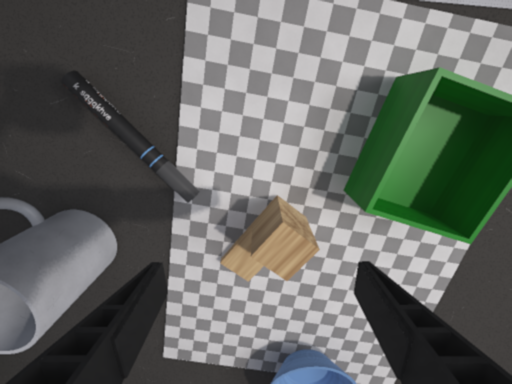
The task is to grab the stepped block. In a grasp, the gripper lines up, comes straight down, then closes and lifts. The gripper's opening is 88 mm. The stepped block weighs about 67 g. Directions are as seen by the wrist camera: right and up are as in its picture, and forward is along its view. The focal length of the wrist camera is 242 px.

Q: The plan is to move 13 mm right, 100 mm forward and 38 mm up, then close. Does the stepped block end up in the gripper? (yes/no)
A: no

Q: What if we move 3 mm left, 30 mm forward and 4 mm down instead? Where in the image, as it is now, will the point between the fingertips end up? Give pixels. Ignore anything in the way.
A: (253, 265)

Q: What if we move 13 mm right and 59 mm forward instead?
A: (276, 248)

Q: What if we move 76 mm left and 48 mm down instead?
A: (96, 380)

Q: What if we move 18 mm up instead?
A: (260, 238)
